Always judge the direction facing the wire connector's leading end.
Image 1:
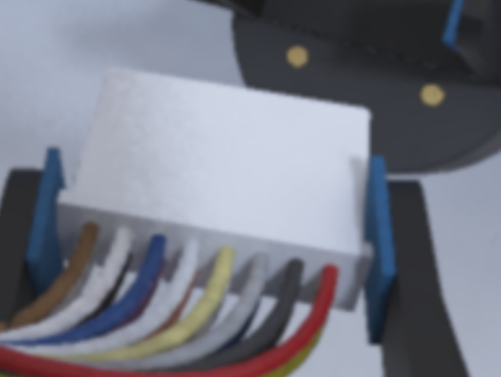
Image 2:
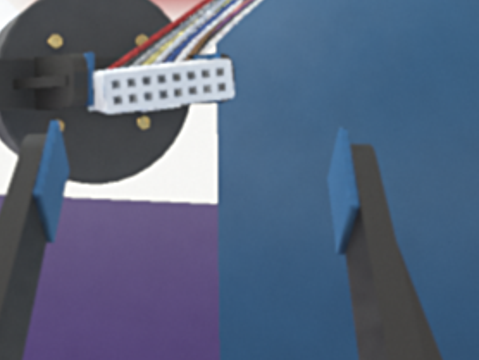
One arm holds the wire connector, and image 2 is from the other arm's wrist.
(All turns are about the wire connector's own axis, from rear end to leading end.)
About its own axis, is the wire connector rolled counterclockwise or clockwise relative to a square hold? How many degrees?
6 deg counterclockwise
